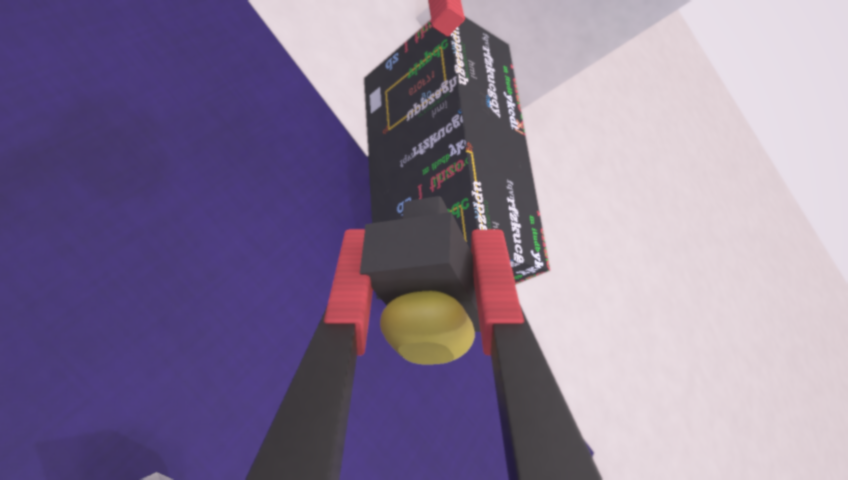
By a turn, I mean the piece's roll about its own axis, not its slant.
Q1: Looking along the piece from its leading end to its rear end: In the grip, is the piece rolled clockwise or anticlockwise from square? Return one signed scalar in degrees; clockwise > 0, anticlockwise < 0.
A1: +18

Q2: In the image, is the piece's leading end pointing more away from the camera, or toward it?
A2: away
